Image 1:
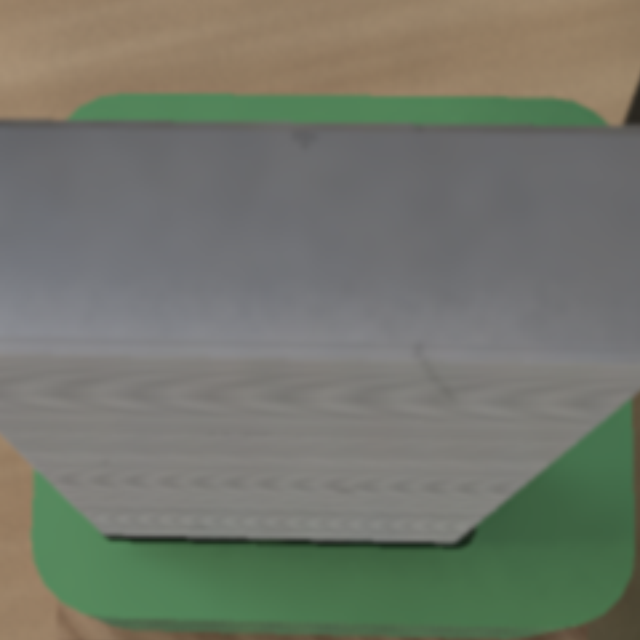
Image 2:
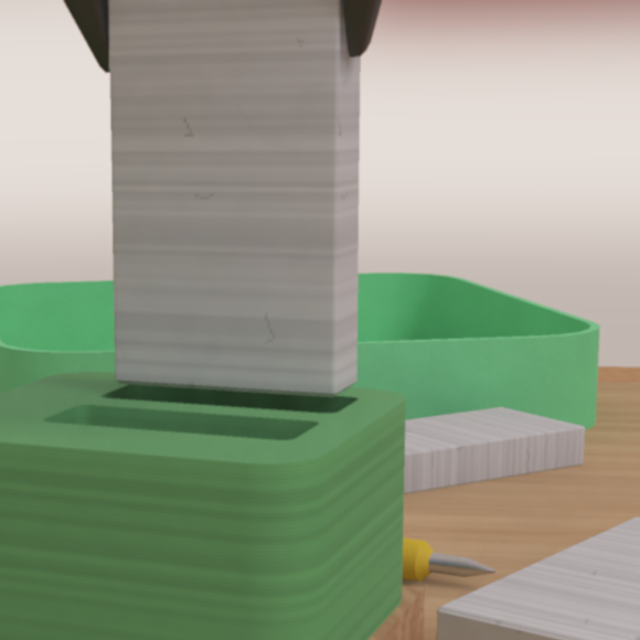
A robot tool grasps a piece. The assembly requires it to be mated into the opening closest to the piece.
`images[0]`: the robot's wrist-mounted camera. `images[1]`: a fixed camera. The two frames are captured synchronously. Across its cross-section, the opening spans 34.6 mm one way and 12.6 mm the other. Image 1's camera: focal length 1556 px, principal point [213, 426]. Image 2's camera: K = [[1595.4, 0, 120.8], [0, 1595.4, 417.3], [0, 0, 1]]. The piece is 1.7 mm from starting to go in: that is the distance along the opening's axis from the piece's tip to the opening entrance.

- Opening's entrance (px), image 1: [286, 477]
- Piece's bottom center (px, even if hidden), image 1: [279, 482]
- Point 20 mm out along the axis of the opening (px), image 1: [288, 442]
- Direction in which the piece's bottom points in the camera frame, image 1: [0.03, 0.17, 0.98]
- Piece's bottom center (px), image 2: [234, 384]
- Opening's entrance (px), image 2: [228, 397]
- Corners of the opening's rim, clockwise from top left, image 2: [96, 397], [133, 382], [361, 397], [334, 414]
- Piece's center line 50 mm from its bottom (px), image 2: [233, 14]
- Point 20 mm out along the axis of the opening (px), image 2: [227, 253]
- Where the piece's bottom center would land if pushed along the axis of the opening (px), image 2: [234, 396]
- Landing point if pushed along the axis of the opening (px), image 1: [279, 485]

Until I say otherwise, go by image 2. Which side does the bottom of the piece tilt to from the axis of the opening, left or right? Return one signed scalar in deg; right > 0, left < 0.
0

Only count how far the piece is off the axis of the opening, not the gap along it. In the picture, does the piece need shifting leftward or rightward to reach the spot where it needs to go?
It needs shifting leftward.

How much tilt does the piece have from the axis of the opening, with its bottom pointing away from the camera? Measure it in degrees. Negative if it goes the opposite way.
0

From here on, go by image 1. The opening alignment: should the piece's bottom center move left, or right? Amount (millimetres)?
Right, 1 mm

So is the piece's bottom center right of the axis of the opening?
No
